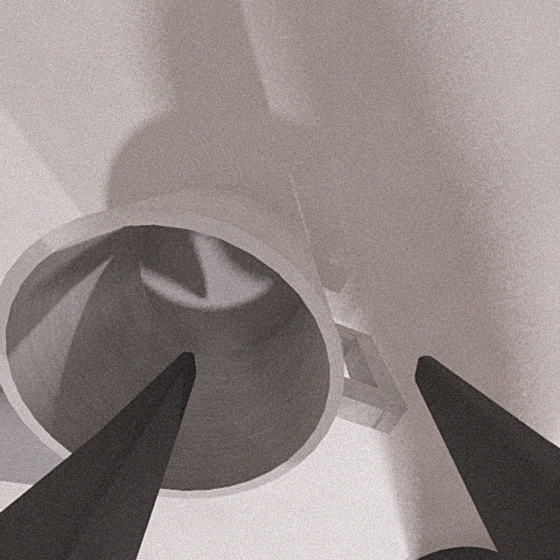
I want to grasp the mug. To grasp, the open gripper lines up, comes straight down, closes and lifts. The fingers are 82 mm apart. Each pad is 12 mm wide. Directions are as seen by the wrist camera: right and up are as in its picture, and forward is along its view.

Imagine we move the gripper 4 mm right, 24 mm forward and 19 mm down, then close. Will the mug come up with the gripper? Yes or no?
No
